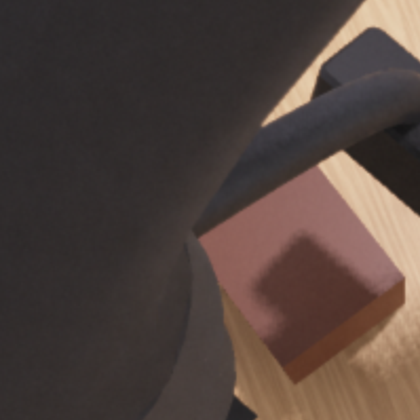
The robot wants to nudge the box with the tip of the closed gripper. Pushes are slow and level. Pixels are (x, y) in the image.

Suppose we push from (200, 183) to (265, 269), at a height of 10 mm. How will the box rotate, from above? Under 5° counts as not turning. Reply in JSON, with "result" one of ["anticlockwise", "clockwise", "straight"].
{"result": "anticlockwise"}
